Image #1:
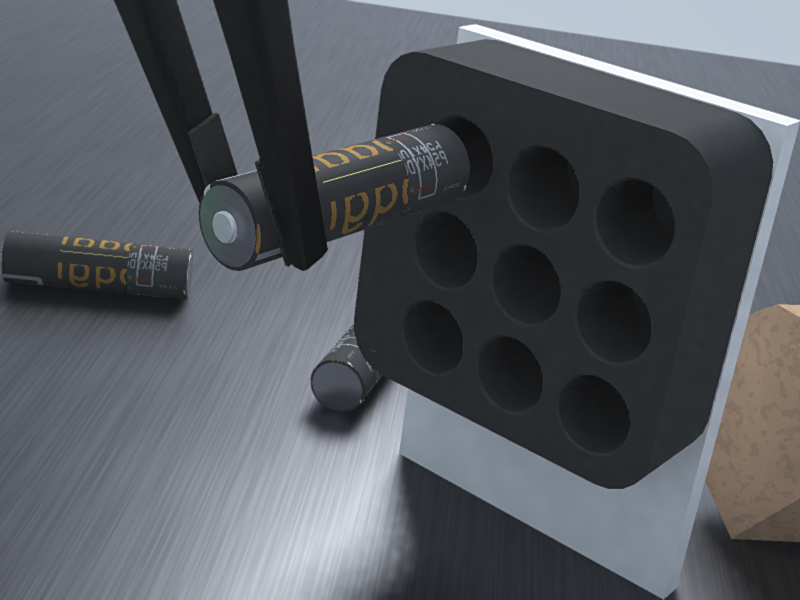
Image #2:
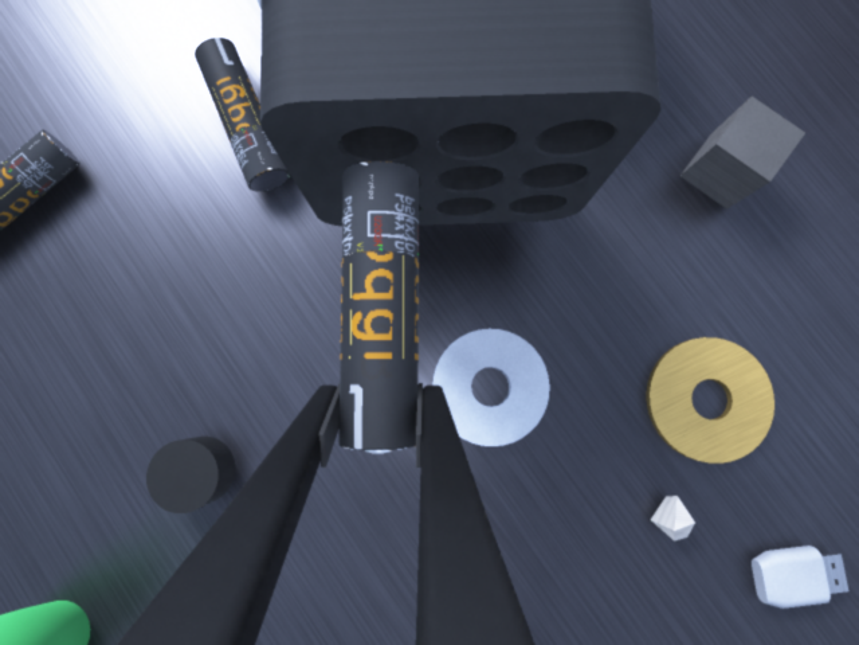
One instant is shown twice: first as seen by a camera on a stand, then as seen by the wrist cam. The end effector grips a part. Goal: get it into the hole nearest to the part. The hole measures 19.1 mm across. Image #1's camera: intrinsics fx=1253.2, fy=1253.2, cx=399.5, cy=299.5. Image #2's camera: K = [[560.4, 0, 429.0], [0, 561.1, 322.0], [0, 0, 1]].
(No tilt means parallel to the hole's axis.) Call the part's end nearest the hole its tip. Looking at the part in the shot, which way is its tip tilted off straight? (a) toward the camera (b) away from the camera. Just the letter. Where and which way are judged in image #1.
a
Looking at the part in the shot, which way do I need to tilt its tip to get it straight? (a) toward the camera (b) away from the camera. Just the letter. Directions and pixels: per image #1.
b
